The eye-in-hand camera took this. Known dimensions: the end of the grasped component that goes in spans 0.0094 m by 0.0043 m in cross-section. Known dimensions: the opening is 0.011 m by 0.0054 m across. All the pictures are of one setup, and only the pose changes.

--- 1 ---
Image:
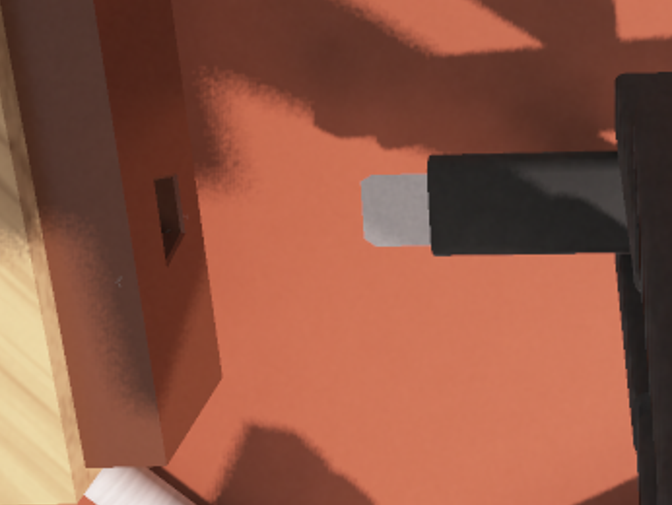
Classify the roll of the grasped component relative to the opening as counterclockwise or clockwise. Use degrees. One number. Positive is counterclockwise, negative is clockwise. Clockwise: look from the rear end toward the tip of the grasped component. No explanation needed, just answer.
-8

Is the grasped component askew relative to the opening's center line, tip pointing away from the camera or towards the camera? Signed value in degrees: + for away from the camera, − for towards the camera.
4

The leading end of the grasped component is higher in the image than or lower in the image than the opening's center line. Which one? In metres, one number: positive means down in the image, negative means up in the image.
-0.0001

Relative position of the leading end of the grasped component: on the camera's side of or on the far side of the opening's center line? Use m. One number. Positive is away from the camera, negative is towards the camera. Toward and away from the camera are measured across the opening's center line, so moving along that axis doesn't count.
0.0054
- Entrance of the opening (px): [171, 213]
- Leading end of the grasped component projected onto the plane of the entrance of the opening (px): [189, 211]

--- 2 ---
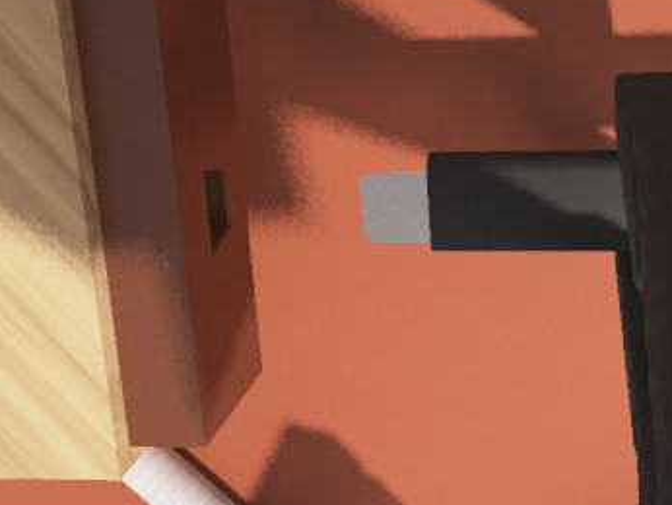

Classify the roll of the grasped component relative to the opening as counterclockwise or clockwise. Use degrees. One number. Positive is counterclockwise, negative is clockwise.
0

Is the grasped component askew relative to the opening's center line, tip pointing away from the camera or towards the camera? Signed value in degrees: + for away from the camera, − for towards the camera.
0

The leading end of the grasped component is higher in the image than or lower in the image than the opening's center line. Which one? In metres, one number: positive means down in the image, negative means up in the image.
-0.0001

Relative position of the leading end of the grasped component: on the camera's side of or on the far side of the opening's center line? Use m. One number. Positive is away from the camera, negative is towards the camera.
0.0005
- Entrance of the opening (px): [218, 204]
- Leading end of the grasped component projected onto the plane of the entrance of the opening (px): [220, 203]

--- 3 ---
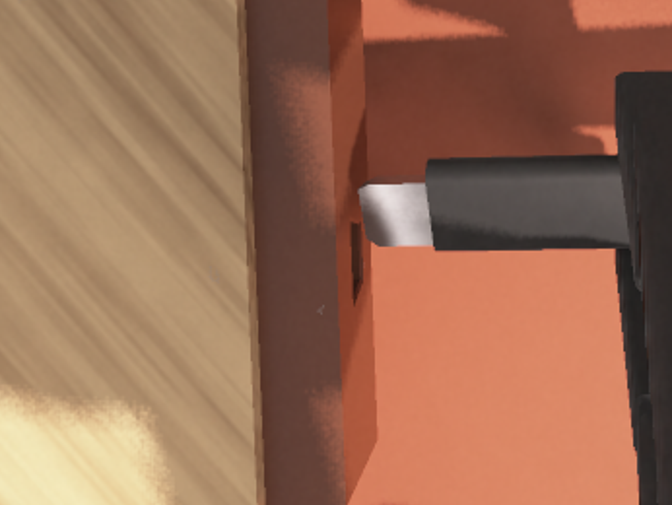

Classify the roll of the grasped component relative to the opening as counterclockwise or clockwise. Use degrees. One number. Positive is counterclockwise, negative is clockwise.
23

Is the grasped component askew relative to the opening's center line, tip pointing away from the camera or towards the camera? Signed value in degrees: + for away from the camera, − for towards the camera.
2

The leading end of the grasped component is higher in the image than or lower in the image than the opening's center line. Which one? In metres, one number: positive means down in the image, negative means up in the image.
-0.0064

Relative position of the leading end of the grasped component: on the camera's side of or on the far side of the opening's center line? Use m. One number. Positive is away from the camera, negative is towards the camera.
-0.0045
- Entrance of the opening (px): [357, 256]
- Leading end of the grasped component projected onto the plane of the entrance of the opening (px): [349, 207]

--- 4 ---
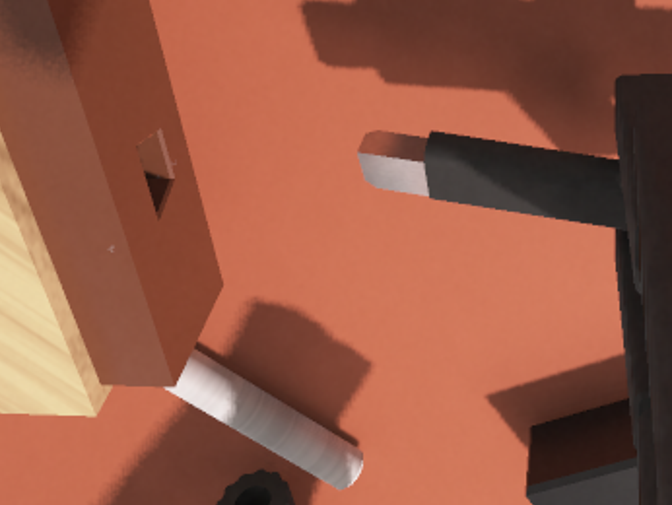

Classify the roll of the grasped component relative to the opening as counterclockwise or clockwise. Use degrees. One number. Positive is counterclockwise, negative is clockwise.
23

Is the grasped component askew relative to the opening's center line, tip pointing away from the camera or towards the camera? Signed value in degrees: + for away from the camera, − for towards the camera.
1

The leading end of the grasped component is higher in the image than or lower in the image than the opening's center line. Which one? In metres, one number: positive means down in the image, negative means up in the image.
-0.0025

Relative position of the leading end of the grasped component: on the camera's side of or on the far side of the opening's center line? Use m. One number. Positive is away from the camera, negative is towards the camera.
0.0043
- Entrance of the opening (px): [158, 169]
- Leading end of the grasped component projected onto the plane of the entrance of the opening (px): [175, 149]

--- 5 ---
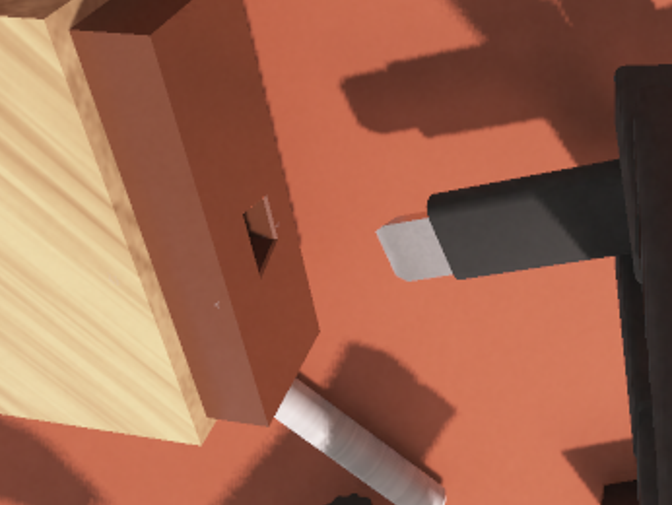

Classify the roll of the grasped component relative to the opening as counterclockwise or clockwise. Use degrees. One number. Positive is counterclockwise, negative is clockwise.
-6

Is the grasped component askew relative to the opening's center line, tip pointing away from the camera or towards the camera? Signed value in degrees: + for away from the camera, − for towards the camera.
11

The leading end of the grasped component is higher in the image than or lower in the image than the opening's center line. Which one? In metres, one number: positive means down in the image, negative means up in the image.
0.0001

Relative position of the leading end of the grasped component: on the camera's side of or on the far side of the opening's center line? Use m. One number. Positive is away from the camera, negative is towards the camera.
0.0038
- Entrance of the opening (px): [262, 232]
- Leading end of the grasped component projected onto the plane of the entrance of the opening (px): [274, 233]

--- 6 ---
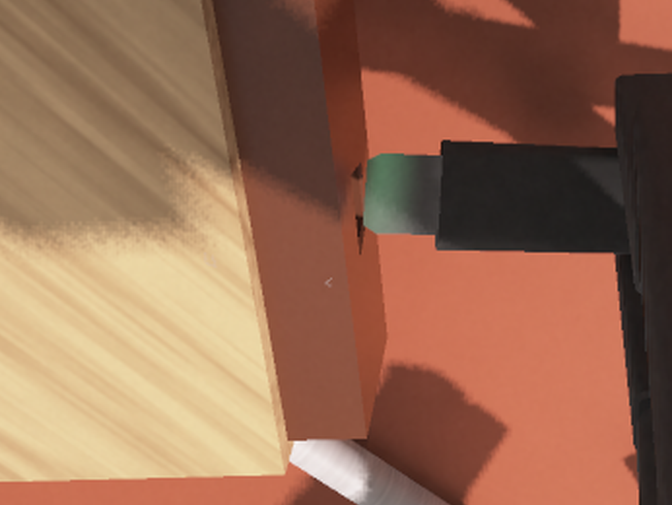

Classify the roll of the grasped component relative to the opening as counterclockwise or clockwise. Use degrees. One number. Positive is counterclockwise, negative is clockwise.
-31

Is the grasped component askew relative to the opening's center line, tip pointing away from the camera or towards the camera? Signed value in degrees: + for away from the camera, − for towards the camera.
-10

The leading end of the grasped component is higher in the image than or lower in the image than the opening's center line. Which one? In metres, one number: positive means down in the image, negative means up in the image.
-0.0013

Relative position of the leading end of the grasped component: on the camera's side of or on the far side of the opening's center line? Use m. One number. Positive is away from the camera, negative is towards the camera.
-0.0038
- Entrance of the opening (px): [360, 203]
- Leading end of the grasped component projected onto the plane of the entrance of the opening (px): [354, 192]

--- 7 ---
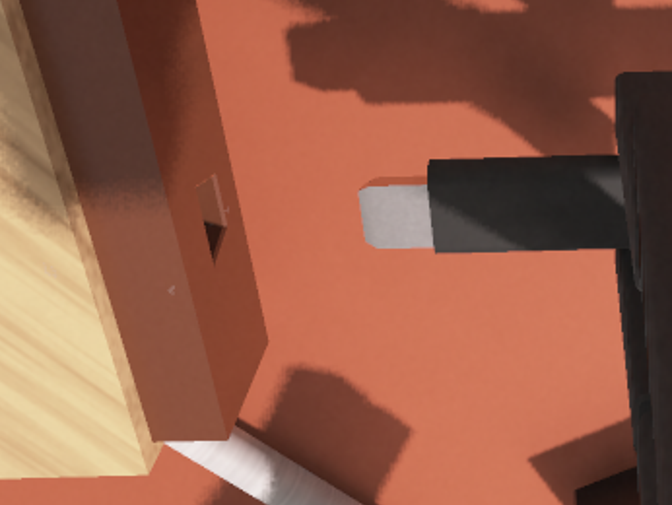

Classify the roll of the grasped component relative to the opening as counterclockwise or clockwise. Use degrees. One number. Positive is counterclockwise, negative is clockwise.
0

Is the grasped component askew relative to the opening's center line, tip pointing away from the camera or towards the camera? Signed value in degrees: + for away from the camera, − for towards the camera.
0

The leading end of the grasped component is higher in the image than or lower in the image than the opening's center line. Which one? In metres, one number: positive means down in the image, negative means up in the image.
0.0000

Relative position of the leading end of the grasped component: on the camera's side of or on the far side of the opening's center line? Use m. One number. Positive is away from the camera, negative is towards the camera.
0.0000
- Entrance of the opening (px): [213, 213]
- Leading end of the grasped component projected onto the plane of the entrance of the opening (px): [213, 213]

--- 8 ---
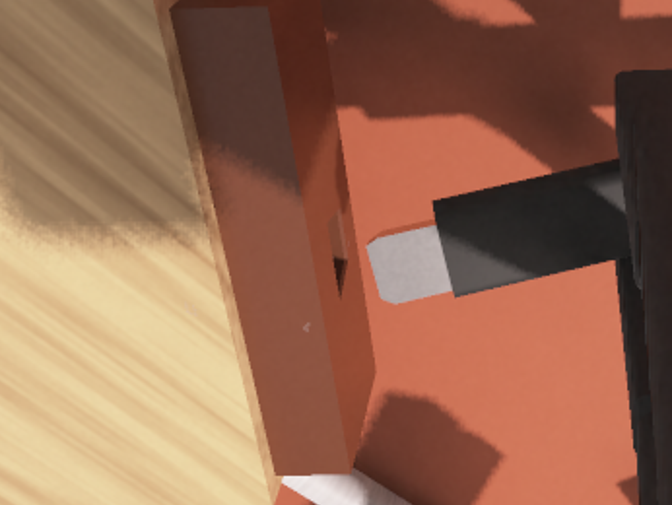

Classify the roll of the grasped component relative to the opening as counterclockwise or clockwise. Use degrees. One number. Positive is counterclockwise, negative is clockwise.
-6

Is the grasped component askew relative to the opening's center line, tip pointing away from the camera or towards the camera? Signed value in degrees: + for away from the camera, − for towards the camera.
-3

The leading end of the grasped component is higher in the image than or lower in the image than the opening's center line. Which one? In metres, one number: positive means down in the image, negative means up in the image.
0.0023

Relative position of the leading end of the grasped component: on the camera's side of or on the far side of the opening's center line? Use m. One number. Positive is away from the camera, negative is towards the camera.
-0.0033
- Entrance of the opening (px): [339, 247]
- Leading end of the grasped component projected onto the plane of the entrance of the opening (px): [331, 266]
